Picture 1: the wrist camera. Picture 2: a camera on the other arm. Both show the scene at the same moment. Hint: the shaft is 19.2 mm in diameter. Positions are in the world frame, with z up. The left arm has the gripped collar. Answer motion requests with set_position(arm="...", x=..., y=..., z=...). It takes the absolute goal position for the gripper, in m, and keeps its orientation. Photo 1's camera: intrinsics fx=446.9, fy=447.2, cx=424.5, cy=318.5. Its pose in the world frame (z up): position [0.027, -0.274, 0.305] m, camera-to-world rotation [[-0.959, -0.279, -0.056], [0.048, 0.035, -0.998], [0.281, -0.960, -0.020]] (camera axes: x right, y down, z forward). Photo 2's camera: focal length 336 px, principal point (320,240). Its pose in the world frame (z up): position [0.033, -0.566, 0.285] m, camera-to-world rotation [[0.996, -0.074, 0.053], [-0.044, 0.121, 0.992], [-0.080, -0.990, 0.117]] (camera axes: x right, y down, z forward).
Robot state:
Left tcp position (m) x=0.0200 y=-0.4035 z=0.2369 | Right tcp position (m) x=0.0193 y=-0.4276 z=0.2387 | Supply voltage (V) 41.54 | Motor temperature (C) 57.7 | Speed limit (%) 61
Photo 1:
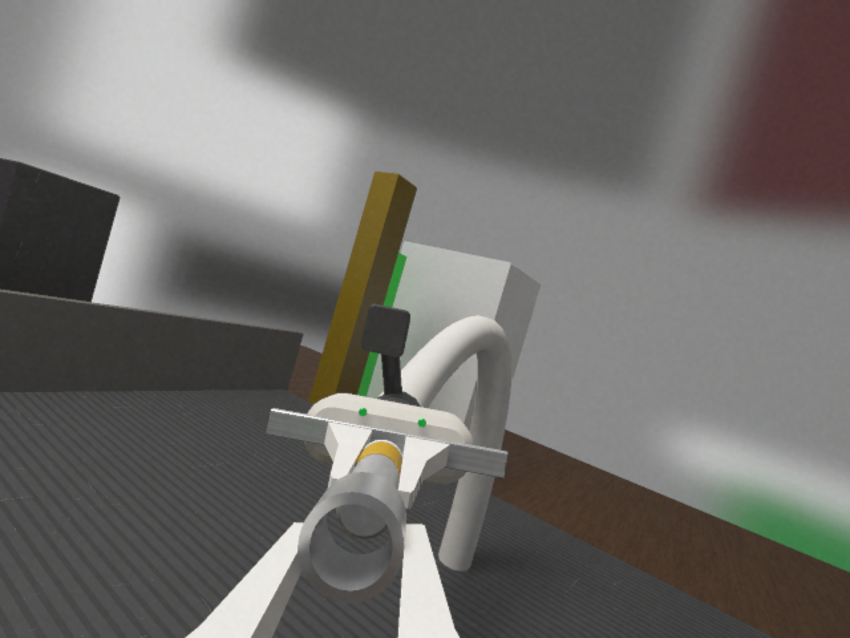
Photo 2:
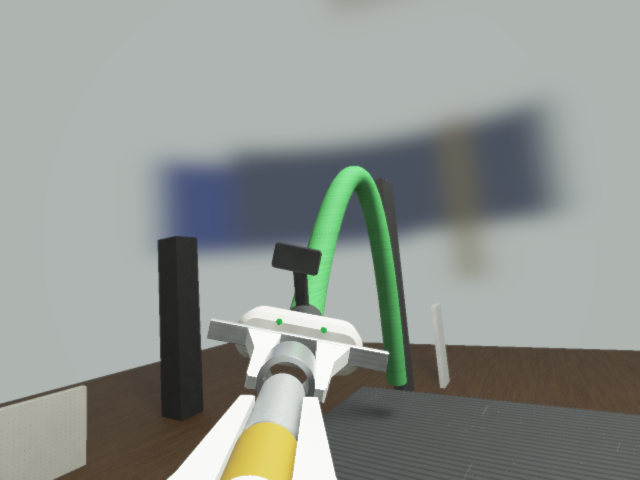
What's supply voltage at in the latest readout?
41.54 V
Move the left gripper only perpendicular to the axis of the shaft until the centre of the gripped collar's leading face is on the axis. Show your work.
Now at x=0.0200 y=-0.4035 z=0.2369
Move by x=-0.0001 y=0.0000 z=-0.0004
x: 0.0200 - 0.0001 = 0.0199
y: -0.4035 + 0.0000 = -0.4035
z: 0.2369 - 0.0004 = 0.2365
So: set_position(arm="left", x=0.0199, y=-0.4035, z=0.2365)
